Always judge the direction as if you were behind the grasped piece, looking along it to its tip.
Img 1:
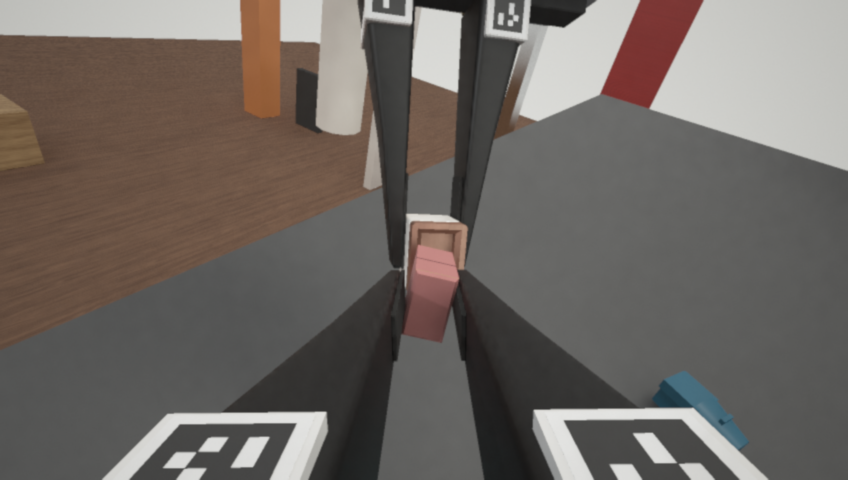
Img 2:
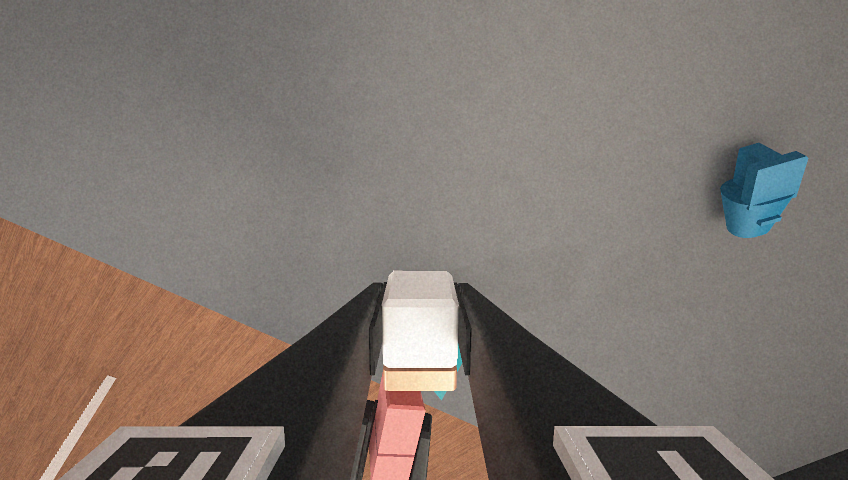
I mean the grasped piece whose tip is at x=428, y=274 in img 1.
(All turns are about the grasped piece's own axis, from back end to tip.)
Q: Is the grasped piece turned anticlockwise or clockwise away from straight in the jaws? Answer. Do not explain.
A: clockwise
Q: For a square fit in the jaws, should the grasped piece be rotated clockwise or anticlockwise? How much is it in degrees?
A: 14° anticlockwise
